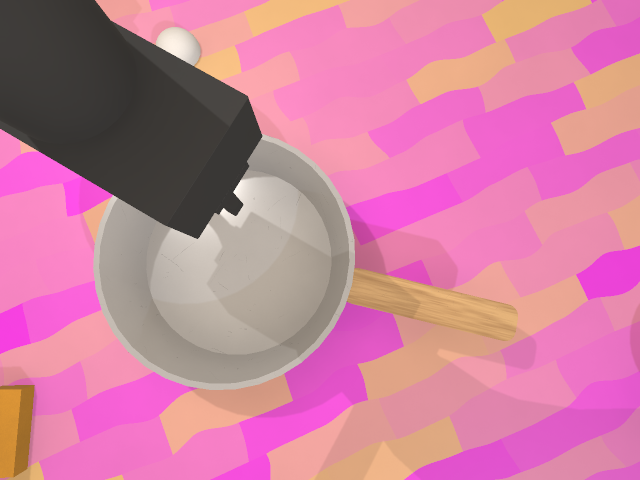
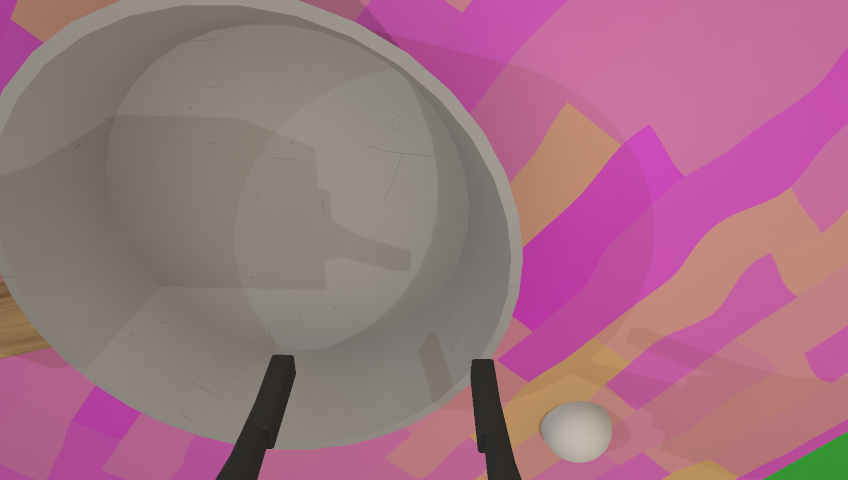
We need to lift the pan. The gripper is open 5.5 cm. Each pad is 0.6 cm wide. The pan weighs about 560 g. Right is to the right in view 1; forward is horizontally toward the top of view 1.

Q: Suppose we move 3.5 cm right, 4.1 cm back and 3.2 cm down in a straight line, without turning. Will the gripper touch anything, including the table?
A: No
